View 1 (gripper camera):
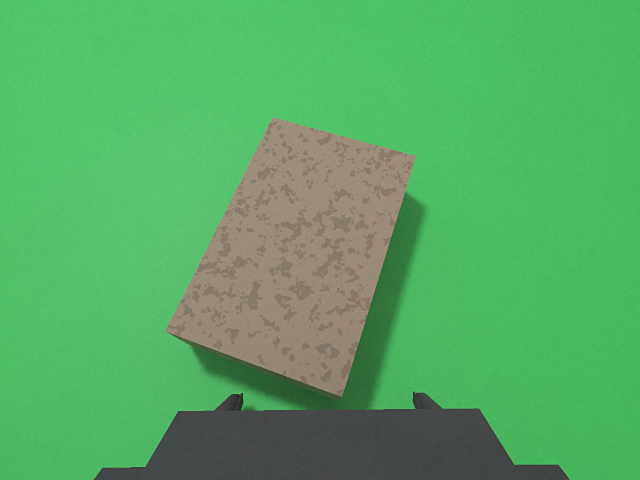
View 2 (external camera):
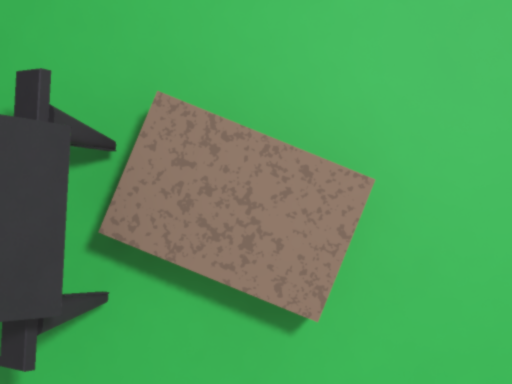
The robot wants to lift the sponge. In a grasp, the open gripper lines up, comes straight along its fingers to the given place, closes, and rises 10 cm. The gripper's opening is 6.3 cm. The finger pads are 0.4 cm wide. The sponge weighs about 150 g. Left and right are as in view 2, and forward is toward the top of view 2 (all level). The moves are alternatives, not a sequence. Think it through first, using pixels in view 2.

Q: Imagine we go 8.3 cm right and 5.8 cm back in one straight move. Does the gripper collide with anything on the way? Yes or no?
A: Path of the gripper's tip: [109, 221] to [293, 352]
Height above the table: 0.9 cm to 0.9 cm
After 1.0 cm, a finger hits the sponge at [134, 164].
Answer: Yes

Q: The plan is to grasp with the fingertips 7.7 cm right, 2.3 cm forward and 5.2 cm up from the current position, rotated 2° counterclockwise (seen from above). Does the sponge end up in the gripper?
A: Open fingertips: [284, 244] and [284, 81]
Their height above the table: 6.1 cm
Way in: clear.
Between the pads: nothing. They close 3.8 cm short of it.
Answer: No.

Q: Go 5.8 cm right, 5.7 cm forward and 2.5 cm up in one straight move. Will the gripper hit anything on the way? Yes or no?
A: Path of the gripper's tip: [109, 221] to [238, 85]
Height above the table: 0.9 cm to 3.4 cm
After 2.7 cm, a finger hits the sponge at [154, 108].
Answer: Yes
